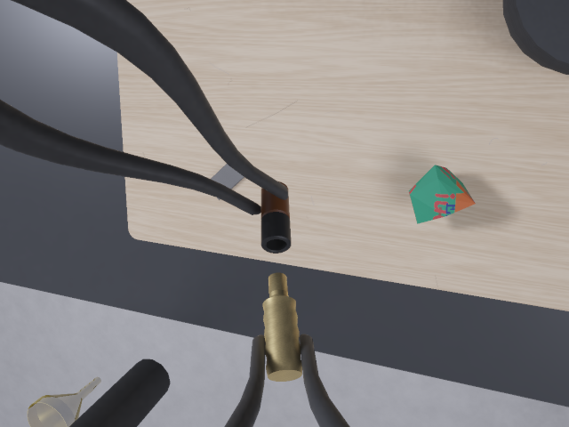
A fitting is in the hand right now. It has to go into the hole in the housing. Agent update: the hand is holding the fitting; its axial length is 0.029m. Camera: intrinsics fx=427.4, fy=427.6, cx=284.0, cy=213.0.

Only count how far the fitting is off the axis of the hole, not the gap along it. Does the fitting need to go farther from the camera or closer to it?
Closer to the camera, by 1.9 mm.

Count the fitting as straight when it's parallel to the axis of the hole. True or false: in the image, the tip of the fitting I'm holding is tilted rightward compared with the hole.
False

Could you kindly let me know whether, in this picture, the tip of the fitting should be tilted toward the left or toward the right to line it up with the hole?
The tip should be tilted toward the right.
